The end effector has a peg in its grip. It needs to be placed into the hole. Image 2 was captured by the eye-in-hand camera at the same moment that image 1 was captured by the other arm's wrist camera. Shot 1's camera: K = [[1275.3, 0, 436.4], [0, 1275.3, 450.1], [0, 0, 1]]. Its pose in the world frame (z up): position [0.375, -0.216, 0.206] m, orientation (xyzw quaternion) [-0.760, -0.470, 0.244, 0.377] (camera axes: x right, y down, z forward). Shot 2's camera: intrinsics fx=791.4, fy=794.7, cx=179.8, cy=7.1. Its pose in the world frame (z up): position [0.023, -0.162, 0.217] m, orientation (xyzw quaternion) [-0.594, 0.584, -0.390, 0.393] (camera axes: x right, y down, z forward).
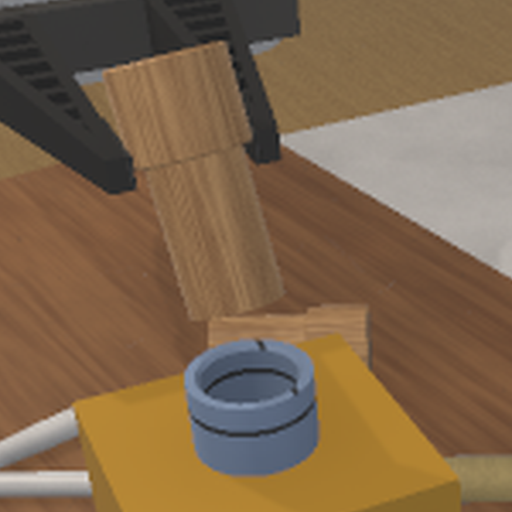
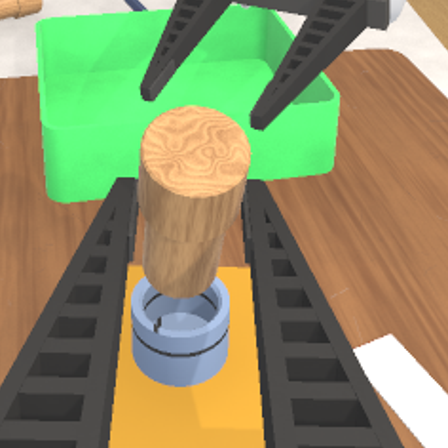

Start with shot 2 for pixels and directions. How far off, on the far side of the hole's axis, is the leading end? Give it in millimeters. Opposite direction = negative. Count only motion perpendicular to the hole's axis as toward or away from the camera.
-2.5

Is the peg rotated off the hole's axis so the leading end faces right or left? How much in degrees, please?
4° left

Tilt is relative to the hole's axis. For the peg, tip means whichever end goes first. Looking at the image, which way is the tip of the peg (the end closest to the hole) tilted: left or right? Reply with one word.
left

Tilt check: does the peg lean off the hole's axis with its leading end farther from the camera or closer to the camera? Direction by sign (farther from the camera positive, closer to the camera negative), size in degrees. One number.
21

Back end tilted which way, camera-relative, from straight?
Toward the camera.
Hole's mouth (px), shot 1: (248, 372)
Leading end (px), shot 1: (237, 305)
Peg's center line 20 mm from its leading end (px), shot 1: (206, 199)
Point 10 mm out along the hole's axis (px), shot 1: (243, 327)
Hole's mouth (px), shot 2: (180, 299)
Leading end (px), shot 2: (180, 262)
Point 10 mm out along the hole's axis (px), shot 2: (180, 267)
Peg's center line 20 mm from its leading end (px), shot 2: (186, 217)
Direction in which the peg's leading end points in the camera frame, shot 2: [-0.07, 0.72, 0.69]
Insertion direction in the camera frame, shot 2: [-0.01, 0.92, 0.39]
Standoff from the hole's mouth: 13.5 mm
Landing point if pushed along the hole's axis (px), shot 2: (179, 306)
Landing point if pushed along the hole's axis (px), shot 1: (245, 366)

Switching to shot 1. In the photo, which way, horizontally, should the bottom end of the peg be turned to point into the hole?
Left

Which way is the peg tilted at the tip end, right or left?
Right

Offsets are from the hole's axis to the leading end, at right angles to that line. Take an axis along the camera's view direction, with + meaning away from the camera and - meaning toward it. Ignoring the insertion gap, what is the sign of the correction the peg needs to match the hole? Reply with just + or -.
-
